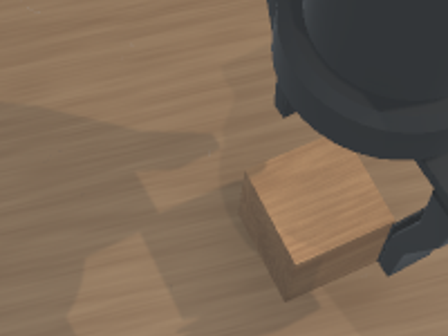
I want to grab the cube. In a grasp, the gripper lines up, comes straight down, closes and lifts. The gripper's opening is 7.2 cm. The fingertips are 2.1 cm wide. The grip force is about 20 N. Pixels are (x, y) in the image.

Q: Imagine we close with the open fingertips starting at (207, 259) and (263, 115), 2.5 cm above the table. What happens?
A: It slips out as the fingers close.
